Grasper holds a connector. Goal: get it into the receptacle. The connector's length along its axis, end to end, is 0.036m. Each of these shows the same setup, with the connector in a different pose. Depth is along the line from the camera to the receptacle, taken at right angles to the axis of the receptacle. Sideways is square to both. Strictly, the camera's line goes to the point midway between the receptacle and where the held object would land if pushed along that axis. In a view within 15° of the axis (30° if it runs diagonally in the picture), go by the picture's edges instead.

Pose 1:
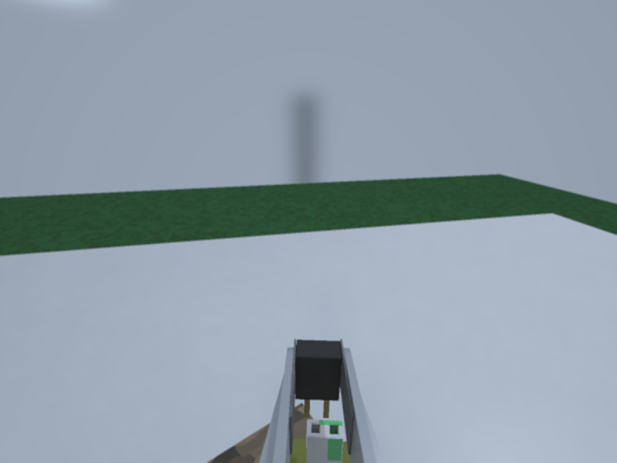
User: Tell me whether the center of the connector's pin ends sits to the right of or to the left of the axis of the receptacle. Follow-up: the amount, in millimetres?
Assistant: Left, 4 mm
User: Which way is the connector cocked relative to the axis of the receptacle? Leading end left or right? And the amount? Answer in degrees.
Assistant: Left, 1°
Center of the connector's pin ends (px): (316, 415)
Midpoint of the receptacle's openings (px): (324, 428)
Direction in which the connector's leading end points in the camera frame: [-0.01, 0.93, 0.36]
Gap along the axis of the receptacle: 9 mm

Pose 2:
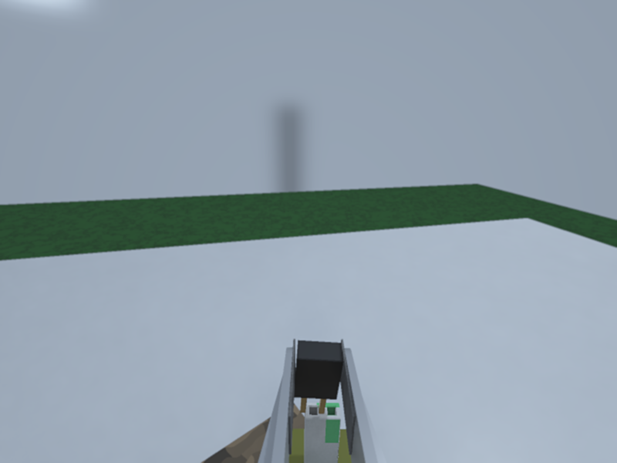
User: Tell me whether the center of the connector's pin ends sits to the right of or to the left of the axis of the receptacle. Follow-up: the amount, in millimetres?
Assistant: Left, 5 mm
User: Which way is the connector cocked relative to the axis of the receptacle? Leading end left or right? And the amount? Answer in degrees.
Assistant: Left, 4°
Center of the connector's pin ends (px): (312, 410)
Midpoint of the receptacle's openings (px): (322, 410)
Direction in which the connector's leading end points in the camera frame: [-0.08, 0.90, 0.43]
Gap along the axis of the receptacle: 3 mm

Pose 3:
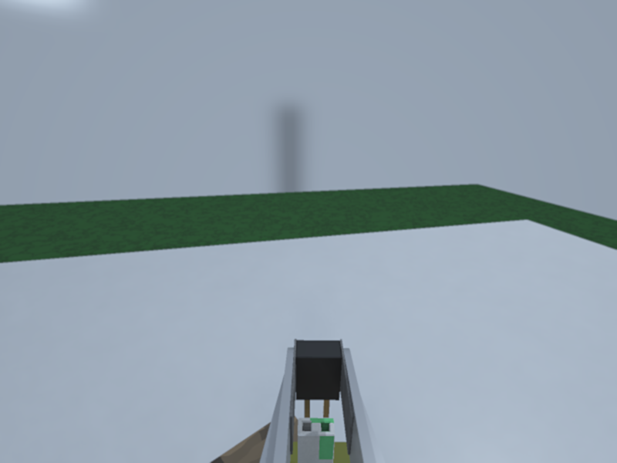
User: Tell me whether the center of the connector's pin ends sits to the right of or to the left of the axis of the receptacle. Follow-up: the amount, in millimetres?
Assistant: 0 mm
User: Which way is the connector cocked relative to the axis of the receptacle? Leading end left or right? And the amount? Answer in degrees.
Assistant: 0°
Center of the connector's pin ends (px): (316, 415)
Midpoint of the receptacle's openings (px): (316, 426)
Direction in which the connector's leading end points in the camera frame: [-0.01, 0.93, 0.36]
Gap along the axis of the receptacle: 7 mm

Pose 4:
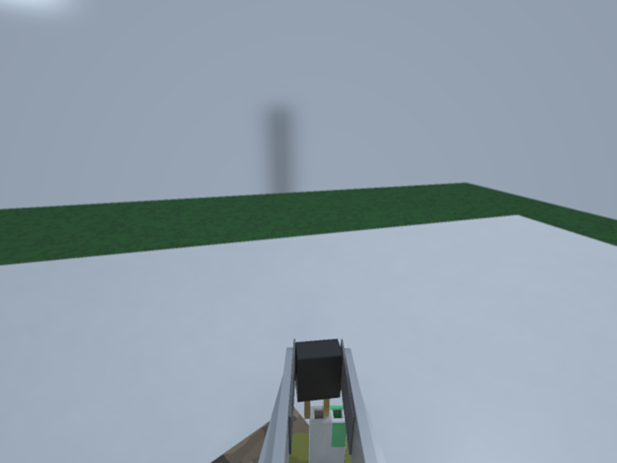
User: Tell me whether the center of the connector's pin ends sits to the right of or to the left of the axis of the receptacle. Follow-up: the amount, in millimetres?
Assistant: Left, 5 mm
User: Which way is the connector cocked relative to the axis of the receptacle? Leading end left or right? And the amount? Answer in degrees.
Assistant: 0°
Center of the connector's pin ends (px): (316, 415)
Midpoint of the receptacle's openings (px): (328, 413)
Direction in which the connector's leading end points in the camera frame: [-0.01, 0.93, 0.36]
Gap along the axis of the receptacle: 0 mm

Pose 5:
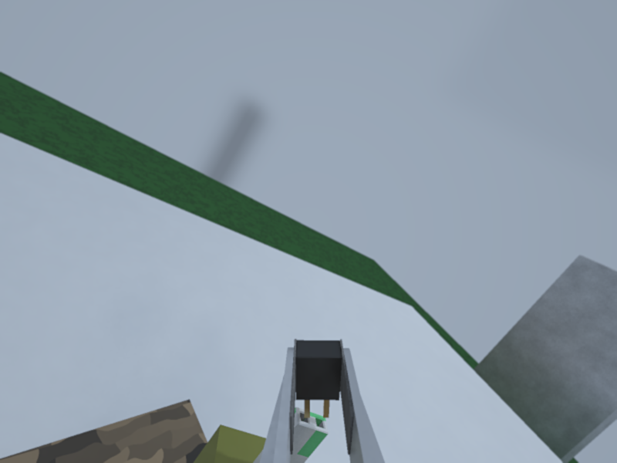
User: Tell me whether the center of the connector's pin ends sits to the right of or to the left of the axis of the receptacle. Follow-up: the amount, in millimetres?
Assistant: 0 mm
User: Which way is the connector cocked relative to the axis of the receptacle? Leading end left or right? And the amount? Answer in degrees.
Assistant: Right, 23°
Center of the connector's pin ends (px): (316, 415)
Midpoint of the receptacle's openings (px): (312, 419)
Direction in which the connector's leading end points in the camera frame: [-0.01, 0.93, 0.36]
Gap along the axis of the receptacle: 3 mm

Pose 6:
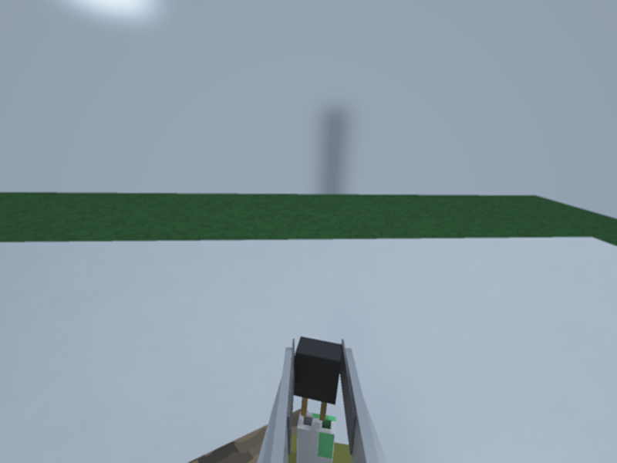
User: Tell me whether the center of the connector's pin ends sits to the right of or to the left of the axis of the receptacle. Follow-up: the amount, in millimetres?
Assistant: Left, 2 mm
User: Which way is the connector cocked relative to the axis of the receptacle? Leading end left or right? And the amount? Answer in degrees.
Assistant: Left, 2°
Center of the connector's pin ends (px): (313, 415)
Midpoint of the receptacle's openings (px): (317, 421)
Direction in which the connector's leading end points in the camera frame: [-0.07, 0.94, 0.35]
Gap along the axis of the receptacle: 3 mm
